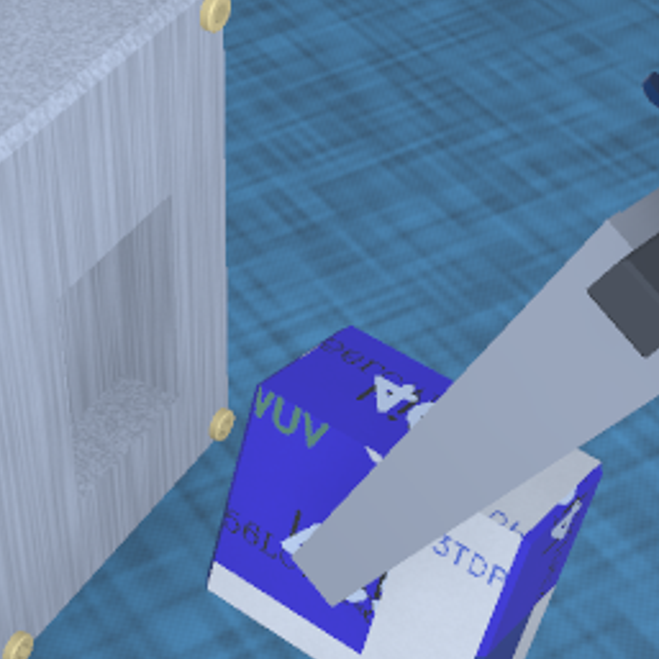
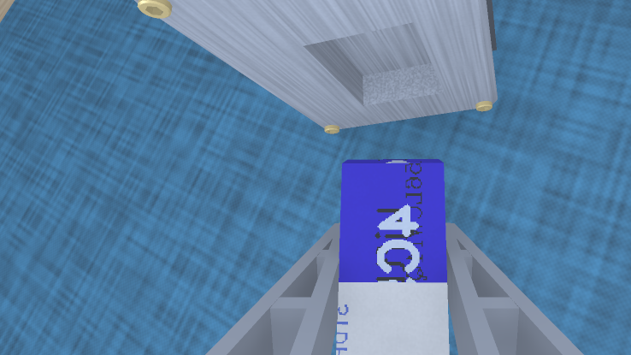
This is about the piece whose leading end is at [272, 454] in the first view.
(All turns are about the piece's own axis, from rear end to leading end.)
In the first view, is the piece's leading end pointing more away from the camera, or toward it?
Away

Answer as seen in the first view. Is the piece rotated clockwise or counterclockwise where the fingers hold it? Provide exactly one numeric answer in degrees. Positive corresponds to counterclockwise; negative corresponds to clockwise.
+2.3

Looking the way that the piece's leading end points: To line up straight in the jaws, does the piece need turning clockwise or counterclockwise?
Clockwise
